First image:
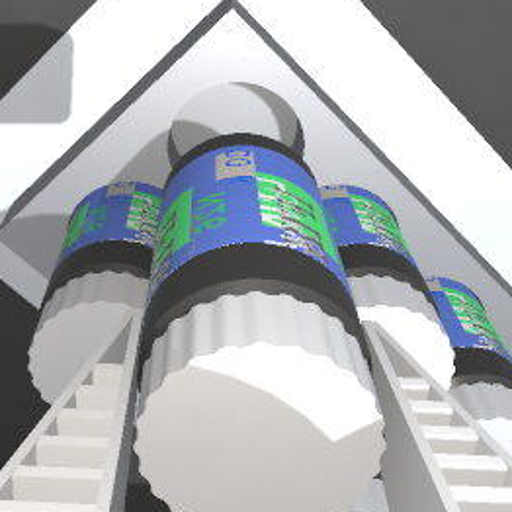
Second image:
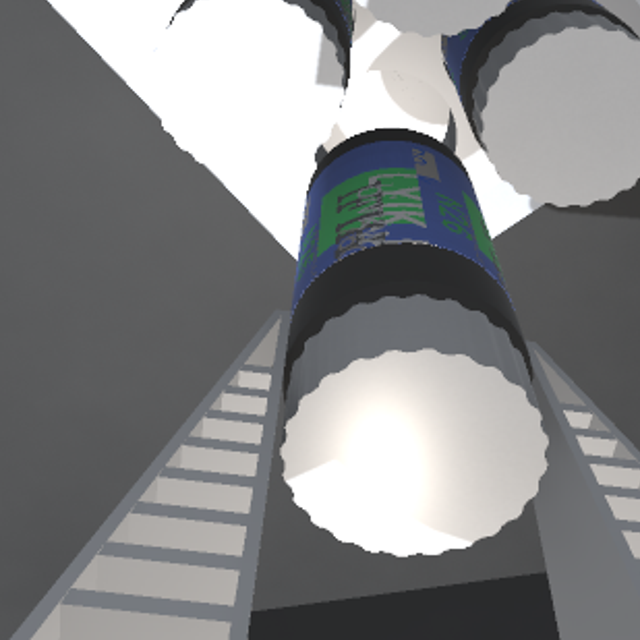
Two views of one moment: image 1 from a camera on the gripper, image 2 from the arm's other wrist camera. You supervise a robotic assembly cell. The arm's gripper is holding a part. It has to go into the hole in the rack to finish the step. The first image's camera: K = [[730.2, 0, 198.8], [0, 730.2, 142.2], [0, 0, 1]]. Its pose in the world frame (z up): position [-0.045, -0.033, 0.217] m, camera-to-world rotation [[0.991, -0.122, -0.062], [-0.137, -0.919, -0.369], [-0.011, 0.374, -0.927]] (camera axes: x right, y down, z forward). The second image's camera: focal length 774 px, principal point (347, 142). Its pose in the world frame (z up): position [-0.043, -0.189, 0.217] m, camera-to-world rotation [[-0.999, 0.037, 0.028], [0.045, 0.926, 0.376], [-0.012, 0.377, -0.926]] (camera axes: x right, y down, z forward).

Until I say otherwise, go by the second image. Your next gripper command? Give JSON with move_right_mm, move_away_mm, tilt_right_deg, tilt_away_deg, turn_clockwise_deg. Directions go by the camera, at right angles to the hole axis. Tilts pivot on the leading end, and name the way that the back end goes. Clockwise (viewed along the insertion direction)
{"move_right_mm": -0.1, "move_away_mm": -0.5, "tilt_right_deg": 0, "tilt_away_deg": 0, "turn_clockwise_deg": 0}
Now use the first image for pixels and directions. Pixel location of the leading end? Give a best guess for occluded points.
(240, 203)
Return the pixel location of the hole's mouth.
(235, 147)
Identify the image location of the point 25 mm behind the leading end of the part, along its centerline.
(244, 258)
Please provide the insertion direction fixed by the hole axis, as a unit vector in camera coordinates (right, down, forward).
[0.01, -0.37, 0.93]
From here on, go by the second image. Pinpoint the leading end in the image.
(389, 202)
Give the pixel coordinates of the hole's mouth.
(383, 140)
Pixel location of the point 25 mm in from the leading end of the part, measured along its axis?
(395, 260)
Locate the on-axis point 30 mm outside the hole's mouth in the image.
(387, 189)
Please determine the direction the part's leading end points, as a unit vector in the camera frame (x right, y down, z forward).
[0.01, -0.38, 0.93]
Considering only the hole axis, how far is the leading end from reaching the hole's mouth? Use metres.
0.036 m
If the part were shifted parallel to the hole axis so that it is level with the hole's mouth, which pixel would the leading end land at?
(384, 142)
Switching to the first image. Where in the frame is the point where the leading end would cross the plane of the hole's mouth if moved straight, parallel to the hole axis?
(235, 146)
